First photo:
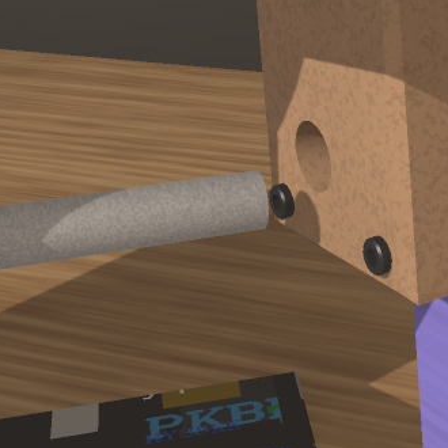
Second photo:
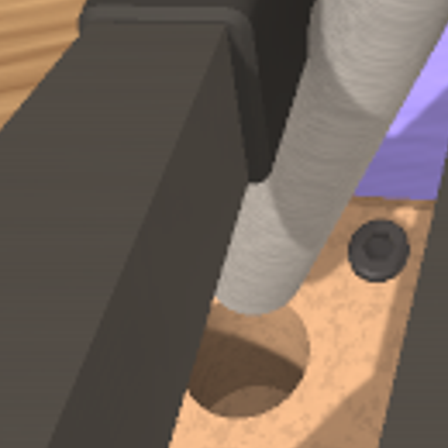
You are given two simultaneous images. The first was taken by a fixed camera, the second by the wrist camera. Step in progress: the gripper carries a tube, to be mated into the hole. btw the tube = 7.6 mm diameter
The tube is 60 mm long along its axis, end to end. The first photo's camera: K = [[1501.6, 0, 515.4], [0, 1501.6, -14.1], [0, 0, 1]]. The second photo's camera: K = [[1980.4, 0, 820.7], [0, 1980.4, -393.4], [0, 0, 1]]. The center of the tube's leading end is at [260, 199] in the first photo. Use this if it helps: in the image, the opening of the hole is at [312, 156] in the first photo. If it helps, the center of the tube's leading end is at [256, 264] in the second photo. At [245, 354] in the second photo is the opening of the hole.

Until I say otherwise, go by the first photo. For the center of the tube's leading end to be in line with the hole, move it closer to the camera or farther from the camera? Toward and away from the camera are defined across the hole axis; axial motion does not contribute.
Closer
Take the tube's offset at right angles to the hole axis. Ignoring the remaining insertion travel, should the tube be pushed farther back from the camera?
No.
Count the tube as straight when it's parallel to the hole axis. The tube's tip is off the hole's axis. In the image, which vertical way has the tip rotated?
Down
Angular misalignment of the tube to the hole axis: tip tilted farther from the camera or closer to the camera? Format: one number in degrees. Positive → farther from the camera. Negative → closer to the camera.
-9
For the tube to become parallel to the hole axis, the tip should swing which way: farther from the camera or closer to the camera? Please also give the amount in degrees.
9° farther
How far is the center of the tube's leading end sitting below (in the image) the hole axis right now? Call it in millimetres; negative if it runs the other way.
+3.7
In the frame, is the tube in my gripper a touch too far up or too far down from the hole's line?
down
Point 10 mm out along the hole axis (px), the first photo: [244, 174]
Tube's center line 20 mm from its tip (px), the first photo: [104, 222]
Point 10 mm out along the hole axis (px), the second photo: [241, 306]
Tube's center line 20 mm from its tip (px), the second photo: [302, 170]
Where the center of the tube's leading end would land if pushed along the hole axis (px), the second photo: [258, 303]
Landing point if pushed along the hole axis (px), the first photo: [314, 184]
